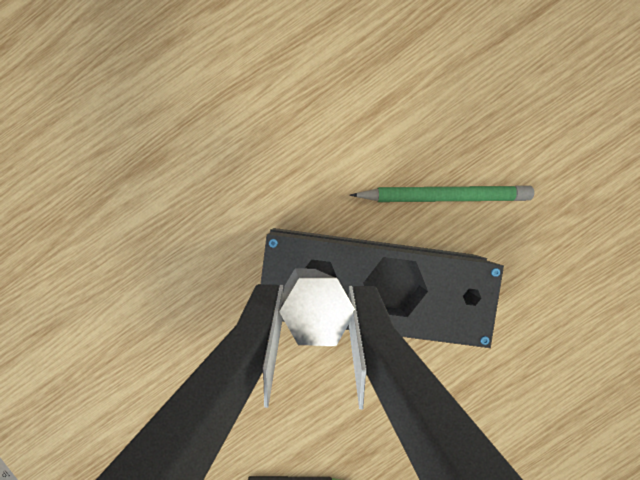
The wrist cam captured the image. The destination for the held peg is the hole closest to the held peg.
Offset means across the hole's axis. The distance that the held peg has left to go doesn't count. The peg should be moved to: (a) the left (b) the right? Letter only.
b
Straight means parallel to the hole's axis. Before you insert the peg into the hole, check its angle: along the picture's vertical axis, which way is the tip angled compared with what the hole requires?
Down
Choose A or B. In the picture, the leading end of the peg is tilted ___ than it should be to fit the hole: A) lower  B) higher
A
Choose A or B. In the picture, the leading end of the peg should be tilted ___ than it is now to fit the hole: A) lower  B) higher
B
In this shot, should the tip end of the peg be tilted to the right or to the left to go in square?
It should be tilted to the right.
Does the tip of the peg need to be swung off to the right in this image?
Yes.
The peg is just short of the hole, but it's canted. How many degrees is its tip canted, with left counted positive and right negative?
+4.0°
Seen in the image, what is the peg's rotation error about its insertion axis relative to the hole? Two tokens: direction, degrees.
anticlockwise 6.5
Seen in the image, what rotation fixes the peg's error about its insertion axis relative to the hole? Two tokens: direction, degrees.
clockwise 6.5
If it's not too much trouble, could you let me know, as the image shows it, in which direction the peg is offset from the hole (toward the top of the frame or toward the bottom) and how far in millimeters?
Toward the top of the frame, 1.7 mm
